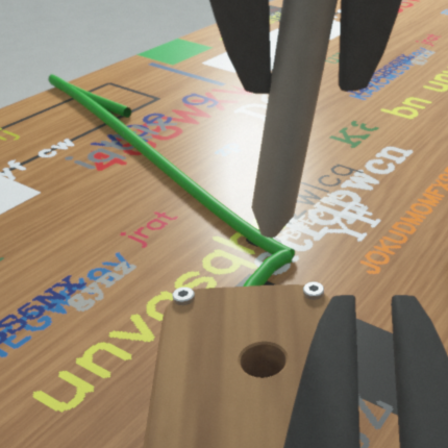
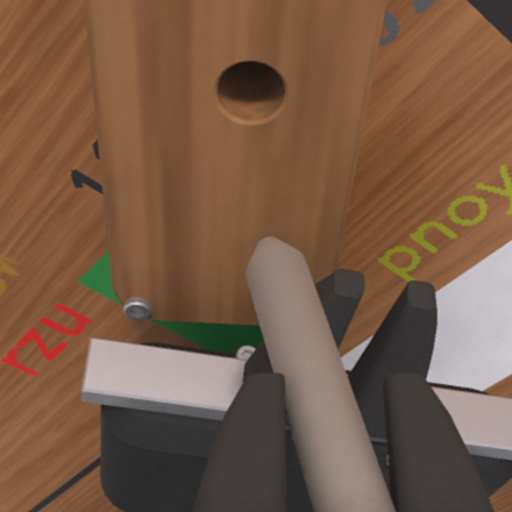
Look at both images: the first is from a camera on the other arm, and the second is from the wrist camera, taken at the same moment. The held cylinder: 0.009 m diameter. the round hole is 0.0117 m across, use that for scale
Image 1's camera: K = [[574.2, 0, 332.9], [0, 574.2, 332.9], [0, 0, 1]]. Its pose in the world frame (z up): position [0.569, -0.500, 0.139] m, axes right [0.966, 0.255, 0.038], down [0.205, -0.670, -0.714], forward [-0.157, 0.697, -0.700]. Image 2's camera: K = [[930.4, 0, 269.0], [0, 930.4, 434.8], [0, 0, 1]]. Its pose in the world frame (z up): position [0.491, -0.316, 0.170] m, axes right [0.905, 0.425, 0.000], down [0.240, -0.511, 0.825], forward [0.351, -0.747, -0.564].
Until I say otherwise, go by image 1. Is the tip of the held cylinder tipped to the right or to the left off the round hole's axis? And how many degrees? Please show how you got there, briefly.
Tip at x=268, y=233
30 mm back along its center line: x=294, y=87
If it were straight, that would be at x=261, y=90
The difference has a component of 33.7 px to the right
At about 5.63 px/mm, that's 33.7 / 5.63 = 6.0 mm
Its back end leans asin(6.0 / 30) = 12° that way, so its tip points to the left
So: left, 12 degrees
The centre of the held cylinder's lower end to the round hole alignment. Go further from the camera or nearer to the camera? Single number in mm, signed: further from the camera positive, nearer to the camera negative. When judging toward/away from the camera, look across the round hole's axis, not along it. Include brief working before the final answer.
Image 1: tip at x=268, y=233, round hole at x=263, y=359
Image 2: tip at x=268, y=246, round hole at x=250, y=93
Let g be the gap along the axis, d the offset away from image 1's camera, and s the offset to the right in image 1
s ≈ 3.0 mm
In image 1 it looks 26.5 mm out along the axis: 0.68 g + 0.73 d - 0.01 s = 26.5
In image 2 it looks 21.2 mm out along the axis: 0.58 g - 0.81 d + 0.02 s = 21.2
Solving: g = 37.9 mm, d = 1.0 mm
So: -1.0
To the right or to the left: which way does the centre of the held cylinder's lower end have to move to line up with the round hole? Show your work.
Tip at x=268, y=233, round hole at x=263, y=359
Gap along the axis ≈ 37.7 mm
Pushed straight in, it lands at x=274, y=355
Its miss has a component of 11.8 px to the right
Scale that way ≈ 3.92 px/mm
Offset = 11.8 / 3.92 = 3.0 mm
So: left
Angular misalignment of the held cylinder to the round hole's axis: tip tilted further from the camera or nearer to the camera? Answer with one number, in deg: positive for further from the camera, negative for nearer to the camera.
-6
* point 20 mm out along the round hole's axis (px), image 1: x=258, y=300
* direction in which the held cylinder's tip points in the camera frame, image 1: [-0.22, 0.78, 0.59]
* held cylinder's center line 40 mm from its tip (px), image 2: x=335, y=454
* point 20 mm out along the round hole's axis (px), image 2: x=249, y=171
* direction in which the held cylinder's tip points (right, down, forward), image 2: [-0.20, -0.76, 0.62]
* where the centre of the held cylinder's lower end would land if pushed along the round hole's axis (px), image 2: x=268, y=89
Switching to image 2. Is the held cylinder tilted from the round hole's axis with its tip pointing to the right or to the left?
left
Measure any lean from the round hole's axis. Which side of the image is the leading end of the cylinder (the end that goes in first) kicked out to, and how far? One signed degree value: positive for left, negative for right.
12°
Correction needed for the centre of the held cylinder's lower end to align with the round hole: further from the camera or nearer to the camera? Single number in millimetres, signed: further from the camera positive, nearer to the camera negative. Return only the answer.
0.8
